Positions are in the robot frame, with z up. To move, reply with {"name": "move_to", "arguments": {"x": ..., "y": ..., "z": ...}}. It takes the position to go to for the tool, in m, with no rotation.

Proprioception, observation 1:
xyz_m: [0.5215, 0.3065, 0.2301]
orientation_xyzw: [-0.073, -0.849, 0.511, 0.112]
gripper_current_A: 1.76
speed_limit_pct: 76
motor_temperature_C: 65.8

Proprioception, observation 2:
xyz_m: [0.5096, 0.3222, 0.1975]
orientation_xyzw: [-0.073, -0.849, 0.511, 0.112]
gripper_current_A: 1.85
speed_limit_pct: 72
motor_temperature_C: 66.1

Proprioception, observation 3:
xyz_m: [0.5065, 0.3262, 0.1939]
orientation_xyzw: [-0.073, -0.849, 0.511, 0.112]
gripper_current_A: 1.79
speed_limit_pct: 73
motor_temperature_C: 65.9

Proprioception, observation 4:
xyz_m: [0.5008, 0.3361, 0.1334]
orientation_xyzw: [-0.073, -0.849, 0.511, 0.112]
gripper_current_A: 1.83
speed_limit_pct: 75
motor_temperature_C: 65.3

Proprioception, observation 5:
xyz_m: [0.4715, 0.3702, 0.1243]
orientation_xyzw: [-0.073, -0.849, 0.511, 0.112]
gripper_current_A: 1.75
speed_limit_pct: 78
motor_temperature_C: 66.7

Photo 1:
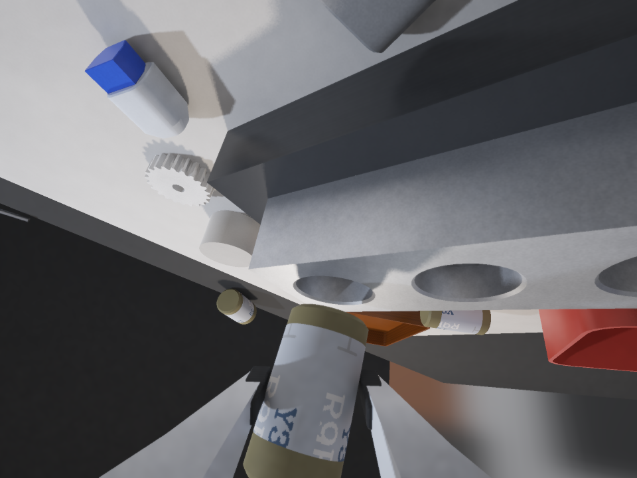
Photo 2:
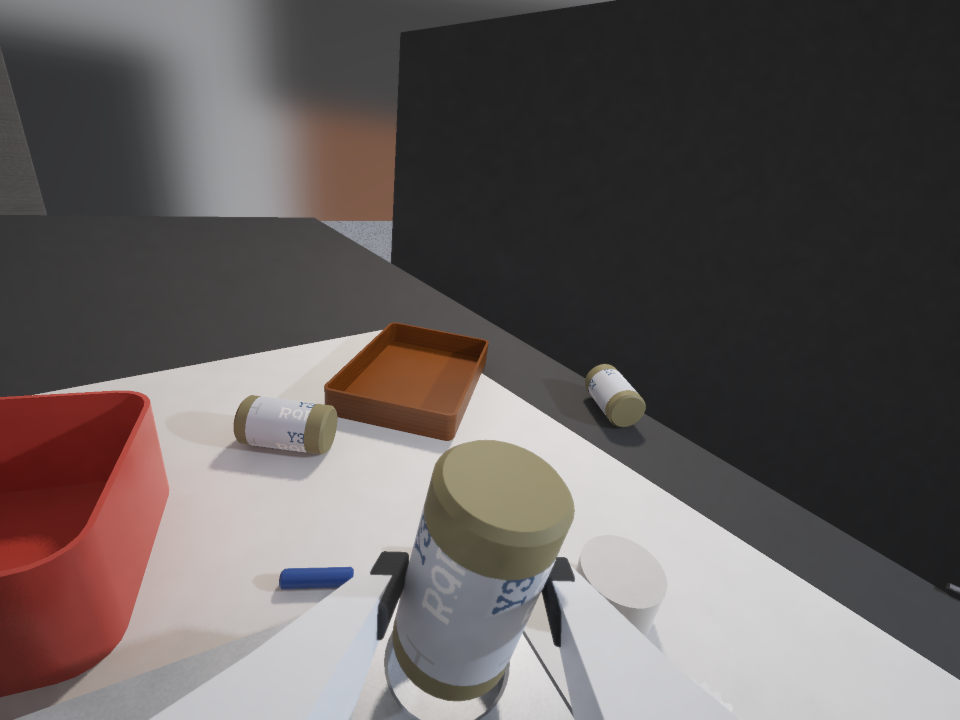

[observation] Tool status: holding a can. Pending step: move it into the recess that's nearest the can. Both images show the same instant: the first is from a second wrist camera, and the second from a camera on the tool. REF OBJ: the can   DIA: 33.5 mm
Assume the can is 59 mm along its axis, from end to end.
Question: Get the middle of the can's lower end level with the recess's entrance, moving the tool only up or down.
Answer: {"name": "move_to", "arguments": {"x": 0.4715, "y": 0.3702, "z": 0.1124}}
